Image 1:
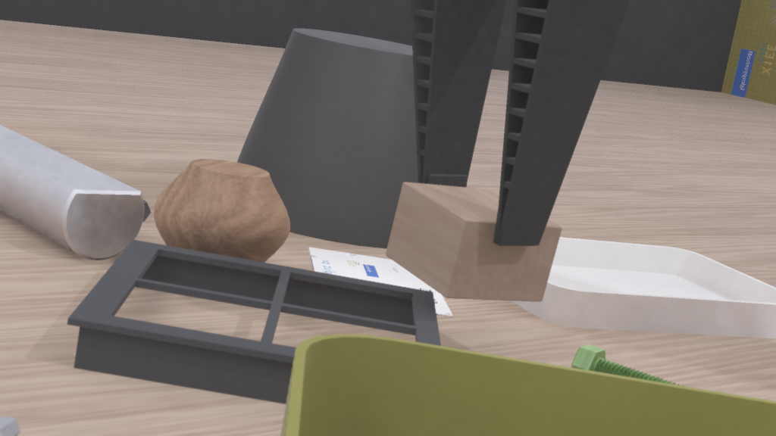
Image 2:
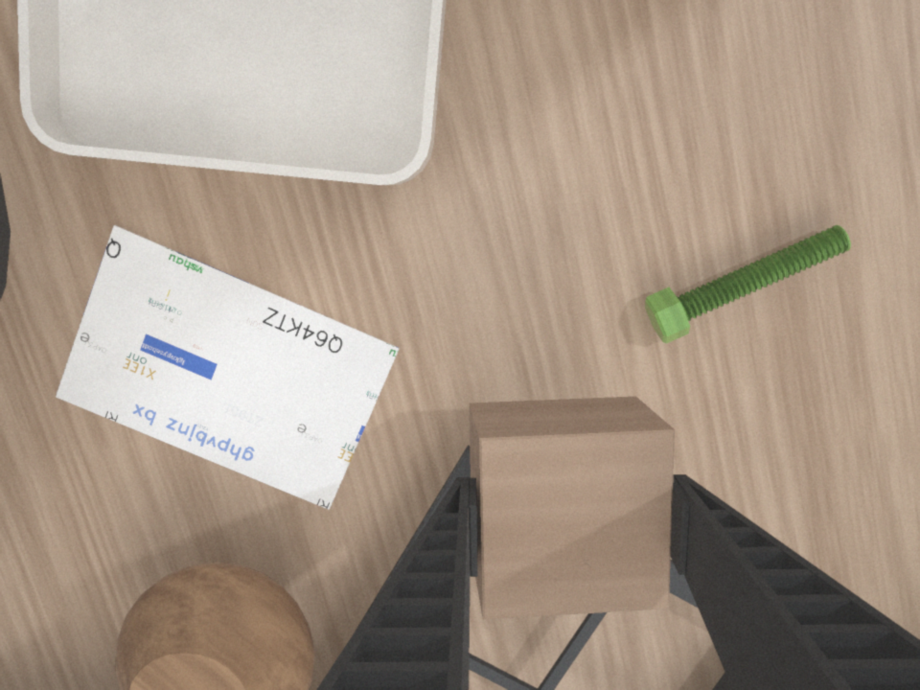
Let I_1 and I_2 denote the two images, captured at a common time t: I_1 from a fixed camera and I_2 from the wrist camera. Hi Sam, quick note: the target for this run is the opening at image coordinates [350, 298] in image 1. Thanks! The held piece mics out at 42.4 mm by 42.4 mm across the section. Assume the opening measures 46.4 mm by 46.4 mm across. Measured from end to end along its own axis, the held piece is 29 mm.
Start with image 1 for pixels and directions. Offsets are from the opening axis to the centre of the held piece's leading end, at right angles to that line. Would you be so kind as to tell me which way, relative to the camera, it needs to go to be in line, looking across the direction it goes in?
Toward the camera
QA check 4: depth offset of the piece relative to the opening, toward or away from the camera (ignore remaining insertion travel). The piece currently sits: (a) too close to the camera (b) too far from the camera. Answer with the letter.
b
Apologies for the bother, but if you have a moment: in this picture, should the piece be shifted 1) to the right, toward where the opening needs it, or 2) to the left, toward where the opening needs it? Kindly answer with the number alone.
2
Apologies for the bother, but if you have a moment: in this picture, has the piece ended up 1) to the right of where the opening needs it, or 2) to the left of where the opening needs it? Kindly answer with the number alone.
1
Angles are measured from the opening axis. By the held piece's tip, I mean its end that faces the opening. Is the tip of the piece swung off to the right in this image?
No.
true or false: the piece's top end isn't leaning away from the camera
true
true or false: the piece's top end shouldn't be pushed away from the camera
false
